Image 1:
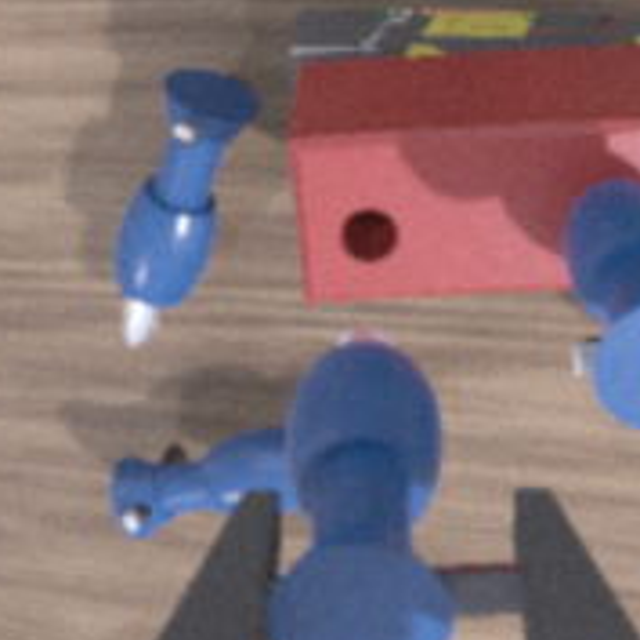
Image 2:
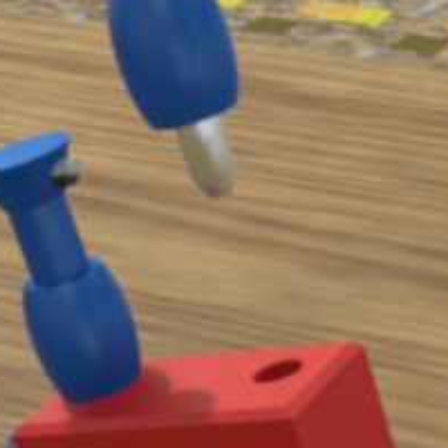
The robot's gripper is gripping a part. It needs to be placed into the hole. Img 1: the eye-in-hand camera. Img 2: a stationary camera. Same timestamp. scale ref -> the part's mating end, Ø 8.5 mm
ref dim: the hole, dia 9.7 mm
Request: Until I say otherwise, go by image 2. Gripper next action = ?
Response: It's lined up and straight, so guide it straight in.
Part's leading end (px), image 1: [366, 337]
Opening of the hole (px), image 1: [369, 236]
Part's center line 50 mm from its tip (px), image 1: [361, 545]
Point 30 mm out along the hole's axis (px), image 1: [367, 321]
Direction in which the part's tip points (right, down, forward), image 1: [0.00, -0.56, 0.83]
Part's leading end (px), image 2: [220, 194]
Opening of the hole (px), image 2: [277, 370]
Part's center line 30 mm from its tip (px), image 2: [168, 32]
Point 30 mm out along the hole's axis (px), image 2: [229, 221]
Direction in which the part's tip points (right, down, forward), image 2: [0.29, 0.87, 0.41]
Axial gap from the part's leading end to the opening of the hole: 3.51 cm
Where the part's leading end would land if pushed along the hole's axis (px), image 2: [277, 370]
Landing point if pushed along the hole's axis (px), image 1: [369, 236]
